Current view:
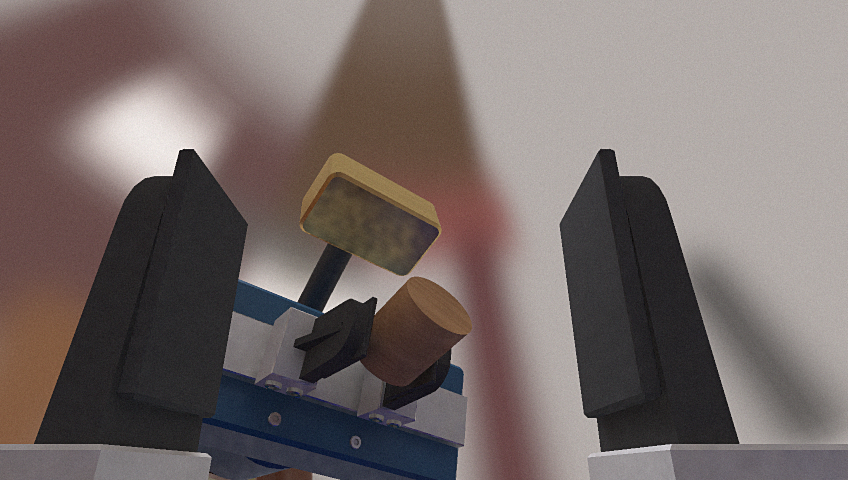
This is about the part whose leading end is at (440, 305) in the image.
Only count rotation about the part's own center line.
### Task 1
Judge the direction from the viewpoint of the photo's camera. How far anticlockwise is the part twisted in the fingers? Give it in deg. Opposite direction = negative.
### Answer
-19

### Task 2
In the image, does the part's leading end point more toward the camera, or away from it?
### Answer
toward

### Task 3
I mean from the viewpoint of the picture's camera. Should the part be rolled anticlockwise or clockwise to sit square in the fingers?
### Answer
anticlockwise

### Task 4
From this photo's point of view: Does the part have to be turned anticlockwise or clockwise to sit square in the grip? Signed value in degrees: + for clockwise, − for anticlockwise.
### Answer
-19
